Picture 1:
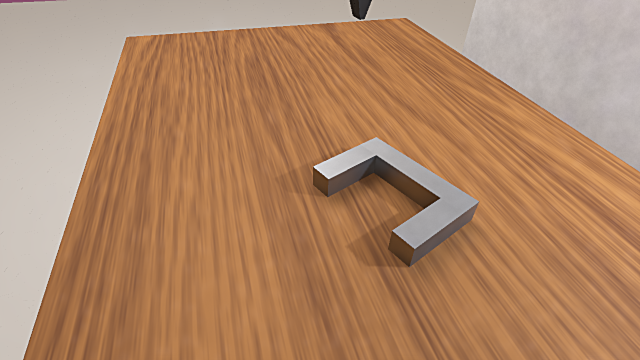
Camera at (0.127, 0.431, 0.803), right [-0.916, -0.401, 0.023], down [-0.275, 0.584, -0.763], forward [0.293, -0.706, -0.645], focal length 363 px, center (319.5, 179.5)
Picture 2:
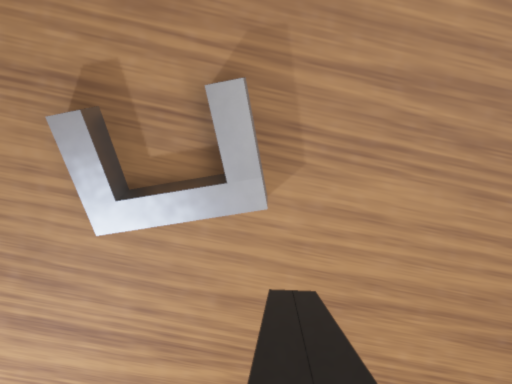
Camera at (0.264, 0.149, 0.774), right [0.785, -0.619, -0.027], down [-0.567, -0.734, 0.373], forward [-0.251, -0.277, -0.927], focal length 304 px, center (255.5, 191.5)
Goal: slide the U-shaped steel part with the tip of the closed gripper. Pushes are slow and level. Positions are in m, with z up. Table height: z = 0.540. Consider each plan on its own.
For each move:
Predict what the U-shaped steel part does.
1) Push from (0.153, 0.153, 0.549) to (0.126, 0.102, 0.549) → It slides, and turns counterclockwise by about 15° (seen from above).
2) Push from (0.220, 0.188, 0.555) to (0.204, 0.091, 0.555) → It slides, and turns clockwise by about 30° (seen from above).
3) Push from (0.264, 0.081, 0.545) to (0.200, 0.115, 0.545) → It slides along with almost no turn.
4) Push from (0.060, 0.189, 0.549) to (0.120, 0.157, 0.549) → It slides along with almost no turn.
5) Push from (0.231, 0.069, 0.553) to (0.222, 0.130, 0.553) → It slides, and turns counterclockwise by about 15° (seen from above).
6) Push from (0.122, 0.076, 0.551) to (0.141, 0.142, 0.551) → It slides, and turns clockwise by about 20° (seen from above).
